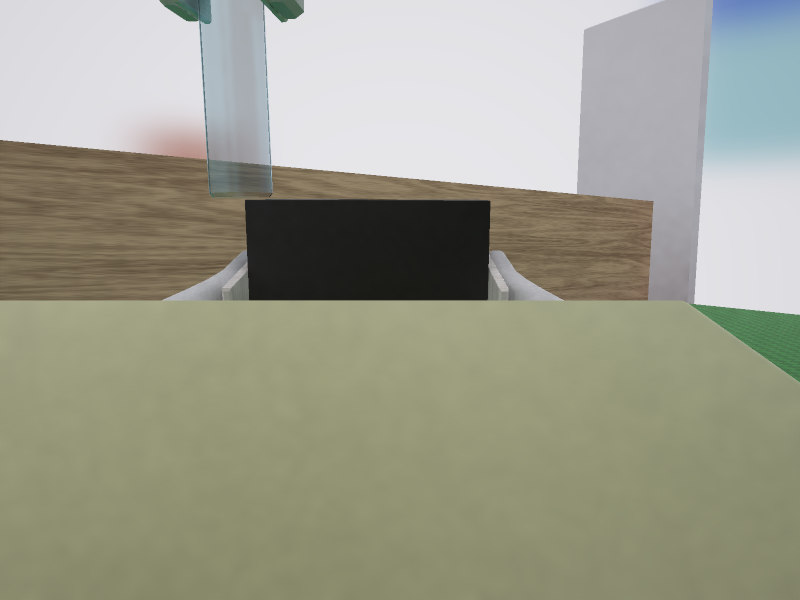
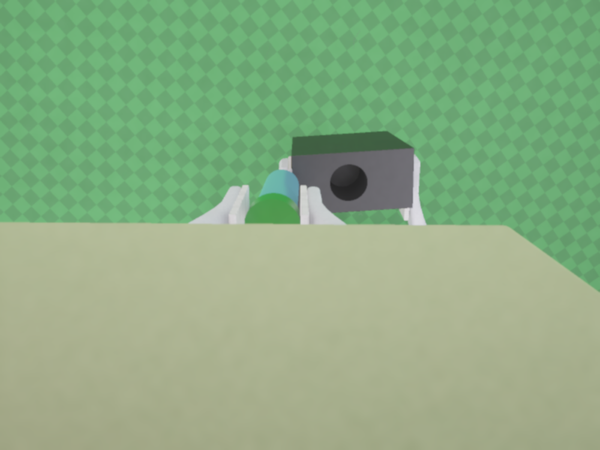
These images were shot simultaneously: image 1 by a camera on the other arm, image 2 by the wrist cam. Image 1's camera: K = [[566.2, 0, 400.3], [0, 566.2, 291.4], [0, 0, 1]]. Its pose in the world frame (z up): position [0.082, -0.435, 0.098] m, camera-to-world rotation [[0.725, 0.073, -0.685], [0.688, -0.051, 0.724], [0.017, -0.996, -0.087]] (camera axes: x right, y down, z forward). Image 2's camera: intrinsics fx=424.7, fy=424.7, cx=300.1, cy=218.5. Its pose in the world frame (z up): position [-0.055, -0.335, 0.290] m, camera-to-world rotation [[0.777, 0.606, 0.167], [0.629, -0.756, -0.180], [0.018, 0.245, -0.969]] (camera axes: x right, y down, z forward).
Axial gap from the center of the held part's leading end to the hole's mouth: 0.4 mm
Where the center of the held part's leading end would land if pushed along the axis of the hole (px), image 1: (241, 199)
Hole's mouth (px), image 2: (348, 182)

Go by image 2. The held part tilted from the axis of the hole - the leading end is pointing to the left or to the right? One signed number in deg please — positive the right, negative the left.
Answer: 1
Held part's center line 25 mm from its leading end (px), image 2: (278, 200)

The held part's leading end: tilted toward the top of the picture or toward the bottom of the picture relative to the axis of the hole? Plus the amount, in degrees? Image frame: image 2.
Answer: Down, 2 degrees
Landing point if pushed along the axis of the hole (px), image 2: (282, 185)
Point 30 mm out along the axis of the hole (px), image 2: (358, 202)
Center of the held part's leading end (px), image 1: (241, 197)
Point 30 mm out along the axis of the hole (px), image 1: (361, 65)
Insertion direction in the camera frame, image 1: [0.00, 0.99, 0.17]
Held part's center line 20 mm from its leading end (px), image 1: (237, 110)
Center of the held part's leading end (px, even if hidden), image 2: (282, 185)

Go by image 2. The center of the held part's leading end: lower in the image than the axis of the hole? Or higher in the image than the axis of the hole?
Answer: Lower

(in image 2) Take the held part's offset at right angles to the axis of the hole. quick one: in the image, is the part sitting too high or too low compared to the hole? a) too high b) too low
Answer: b
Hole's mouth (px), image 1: (362, 199)
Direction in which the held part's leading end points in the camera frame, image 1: [0.01, 0.99, 0.14]

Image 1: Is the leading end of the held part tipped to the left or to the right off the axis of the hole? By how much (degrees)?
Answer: Right, 1 degree

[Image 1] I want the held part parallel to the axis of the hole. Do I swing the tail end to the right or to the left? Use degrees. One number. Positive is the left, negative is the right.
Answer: -1
